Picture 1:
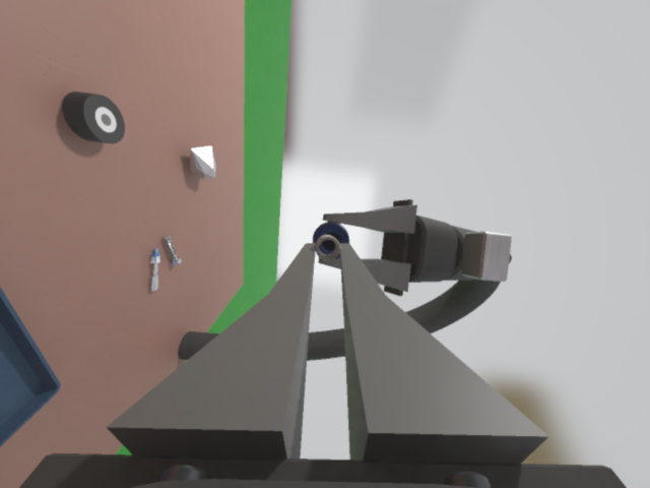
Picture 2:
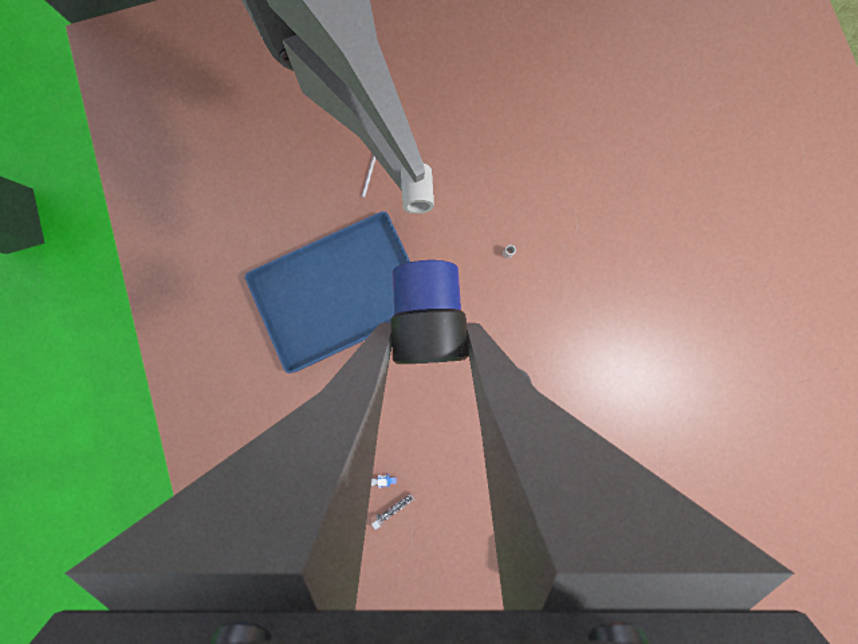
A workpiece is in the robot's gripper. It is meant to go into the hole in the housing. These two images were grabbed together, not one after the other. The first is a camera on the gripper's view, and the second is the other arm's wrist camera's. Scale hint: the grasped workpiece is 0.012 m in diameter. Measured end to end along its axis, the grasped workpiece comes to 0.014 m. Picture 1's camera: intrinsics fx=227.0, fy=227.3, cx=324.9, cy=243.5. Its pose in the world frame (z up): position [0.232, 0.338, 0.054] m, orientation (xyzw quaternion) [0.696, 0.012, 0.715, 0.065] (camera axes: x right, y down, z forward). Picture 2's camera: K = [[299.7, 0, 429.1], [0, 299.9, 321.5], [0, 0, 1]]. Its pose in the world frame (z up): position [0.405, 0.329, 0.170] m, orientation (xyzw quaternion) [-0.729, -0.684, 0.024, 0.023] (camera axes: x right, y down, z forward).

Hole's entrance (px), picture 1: (331, 241)
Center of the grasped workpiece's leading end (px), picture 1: (326, 246)
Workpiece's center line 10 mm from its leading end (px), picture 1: (327, 247)
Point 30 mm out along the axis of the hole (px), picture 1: (332, 245)
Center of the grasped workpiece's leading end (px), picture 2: (418, 207)
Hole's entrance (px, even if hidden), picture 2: (425, 269)
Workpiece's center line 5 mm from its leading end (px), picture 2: (417, 194)
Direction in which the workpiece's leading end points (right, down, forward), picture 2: [0.07, 1.00, -0.06]
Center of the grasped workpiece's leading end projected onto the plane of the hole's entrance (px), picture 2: (422, 271)
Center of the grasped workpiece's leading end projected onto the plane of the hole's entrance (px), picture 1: (327, 242)

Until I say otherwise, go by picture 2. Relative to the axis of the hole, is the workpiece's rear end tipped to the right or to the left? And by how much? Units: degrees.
0 deg

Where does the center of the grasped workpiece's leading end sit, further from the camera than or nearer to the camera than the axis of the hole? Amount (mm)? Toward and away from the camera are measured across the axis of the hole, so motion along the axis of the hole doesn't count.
2.6 mm further

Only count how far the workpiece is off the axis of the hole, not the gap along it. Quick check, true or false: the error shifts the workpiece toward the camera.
False

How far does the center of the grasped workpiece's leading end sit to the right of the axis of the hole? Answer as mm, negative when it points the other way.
-1.0

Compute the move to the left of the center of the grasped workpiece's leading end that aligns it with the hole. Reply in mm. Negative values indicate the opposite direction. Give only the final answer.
-1.0

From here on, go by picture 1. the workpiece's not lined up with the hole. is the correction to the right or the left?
to the right

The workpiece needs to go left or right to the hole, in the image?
Right
